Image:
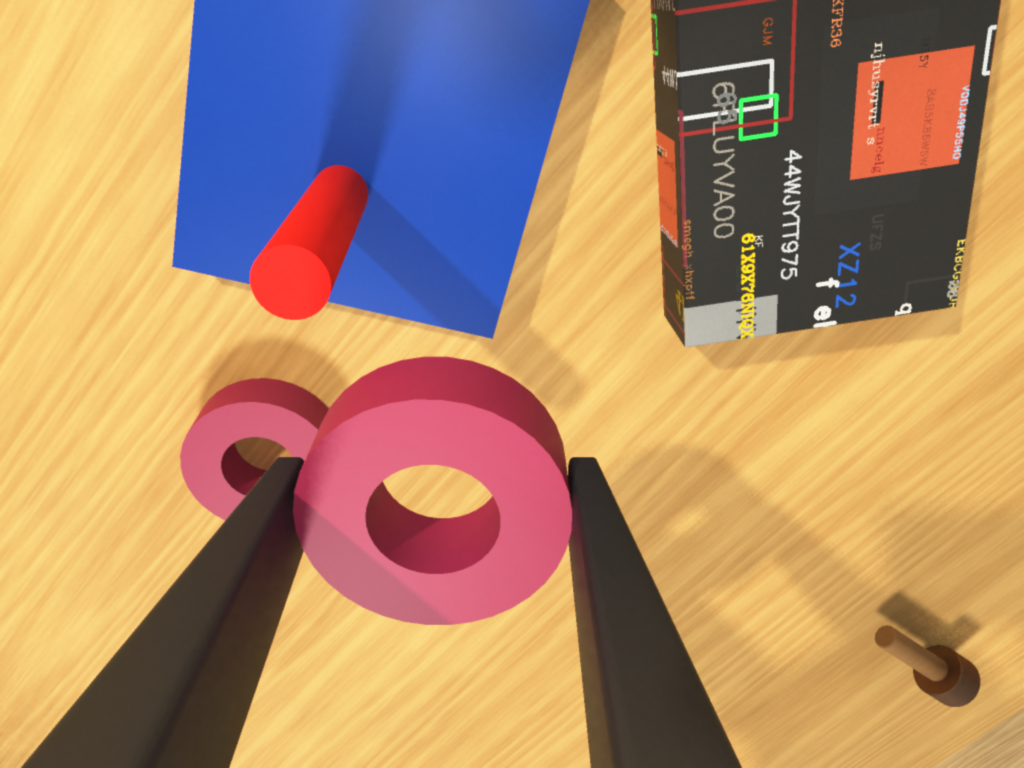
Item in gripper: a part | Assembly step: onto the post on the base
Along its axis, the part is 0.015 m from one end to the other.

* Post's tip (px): (290,283)
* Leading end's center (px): (440,468)
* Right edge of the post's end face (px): (330,292)
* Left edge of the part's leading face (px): (316,439)
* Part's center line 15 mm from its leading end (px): (433,521)
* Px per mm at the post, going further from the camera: 5.4
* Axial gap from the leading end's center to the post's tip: 13.4 mm
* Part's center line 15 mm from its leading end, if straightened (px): (439,521)
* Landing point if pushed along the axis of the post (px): (441,429)

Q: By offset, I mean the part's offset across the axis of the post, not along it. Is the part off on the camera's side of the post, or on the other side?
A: the other side

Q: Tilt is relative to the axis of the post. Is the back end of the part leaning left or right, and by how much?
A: Left, 4°

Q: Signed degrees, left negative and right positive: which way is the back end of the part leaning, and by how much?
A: -4°
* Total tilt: 4°
